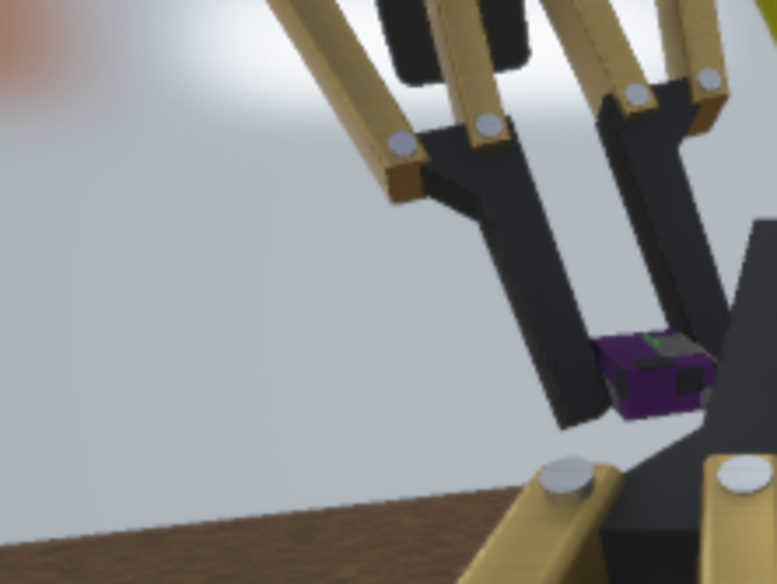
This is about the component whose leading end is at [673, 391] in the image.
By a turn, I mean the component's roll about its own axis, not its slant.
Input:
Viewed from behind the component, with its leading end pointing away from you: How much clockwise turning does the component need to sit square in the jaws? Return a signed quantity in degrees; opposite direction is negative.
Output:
11
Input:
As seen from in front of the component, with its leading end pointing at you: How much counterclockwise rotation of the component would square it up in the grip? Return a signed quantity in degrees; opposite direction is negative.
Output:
11
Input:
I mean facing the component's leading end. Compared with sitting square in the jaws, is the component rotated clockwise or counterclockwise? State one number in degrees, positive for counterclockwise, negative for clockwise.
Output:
-11
